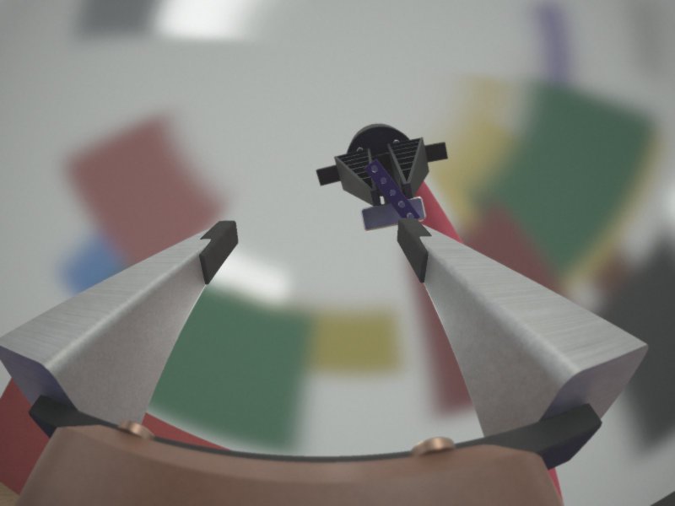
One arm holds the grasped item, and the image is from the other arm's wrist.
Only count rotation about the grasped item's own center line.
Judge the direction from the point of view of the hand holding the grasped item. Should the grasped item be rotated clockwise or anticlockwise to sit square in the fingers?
anticlockwise

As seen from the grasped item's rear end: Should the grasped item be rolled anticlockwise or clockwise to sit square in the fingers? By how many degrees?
25° anticlockwise
